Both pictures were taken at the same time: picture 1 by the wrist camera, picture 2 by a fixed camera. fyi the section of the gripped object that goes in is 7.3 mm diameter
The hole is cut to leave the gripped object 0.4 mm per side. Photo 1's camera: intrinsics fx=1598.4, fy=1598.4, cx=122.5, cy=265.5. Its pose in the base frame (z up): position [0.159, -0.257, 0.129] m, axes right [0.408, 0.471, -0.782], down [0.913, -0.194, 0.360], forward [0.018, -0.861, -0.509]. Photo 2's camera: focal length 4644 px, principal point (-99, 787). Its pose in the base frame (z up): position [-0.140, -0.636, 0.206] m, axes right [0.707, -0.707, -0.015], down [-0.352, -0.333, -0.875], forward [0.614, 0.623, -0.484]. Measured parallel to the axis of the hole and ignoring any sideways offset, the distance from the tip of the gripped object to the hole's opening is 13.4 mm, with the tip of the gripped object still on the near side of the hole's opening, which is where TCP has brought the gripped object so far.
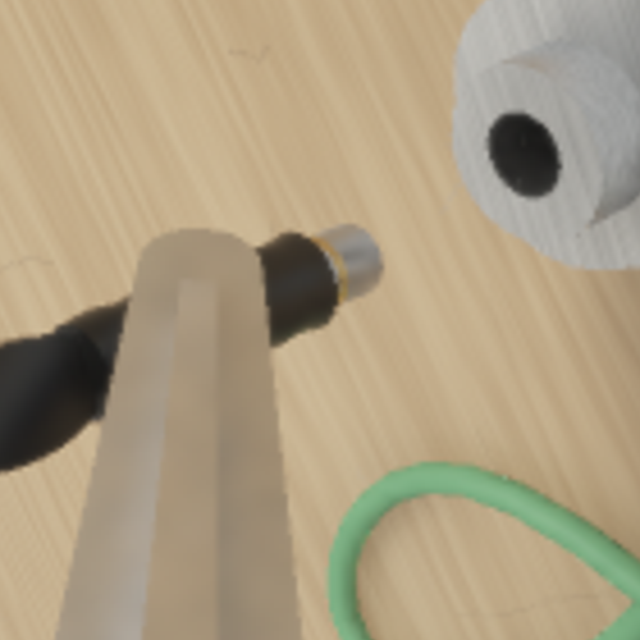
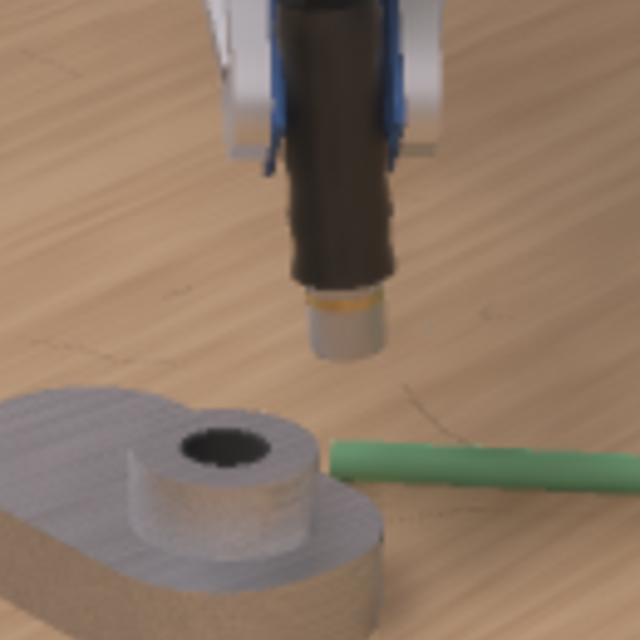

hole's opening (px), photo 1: (523, 155)
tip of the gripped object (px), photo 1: (356, 257)
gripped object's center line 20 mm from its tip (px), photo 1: (204, 321)
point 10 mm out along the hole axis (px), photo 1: (452, 190)
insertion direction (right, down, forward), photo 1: [0.78, -0.36, 0.51]
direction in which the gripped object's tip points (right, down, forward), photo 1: [0.77, -0.29, 0.57]
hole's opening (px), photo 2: (225, 447)
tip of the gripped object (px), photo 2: (348, 346)
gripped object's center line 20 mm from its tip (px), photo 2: (335, 145)
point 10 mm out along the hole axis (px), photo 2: (227, 351)
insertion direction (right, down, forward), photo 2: [0.02, 0.87, 0.48]
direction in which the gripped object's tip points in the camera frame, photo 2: [0.10, 0.87, 0.48]
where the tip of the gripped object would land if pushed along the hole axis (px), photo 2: (344, 476)
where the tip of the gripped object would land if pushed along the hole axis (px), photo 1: (449, 210)

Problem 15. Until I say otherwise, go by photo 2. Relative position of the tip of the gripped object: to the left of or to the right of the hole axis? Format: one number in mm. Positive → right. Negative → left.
11

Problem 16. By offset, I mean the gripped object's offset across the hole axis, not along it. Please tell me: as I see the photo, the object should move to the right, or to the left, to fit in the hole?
To the left

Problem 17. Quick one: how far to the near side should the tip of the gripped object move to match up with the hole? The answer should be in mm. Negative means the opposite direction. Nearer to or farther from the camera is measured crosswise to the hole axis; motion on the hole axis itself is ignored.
-6

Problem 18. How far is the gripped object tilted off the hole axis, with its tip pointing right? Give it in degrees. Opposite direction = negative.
5

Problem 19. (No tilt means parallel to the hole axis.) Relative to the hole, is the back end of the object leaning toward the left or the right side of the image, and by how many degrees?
Toward the left side, 5 degrees

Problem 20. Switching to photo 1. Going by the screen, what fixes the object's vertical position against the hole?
Bring it higher

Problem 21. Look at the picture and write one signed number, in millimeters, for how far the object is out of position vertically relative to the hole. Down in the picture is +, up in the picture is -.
+2 mm
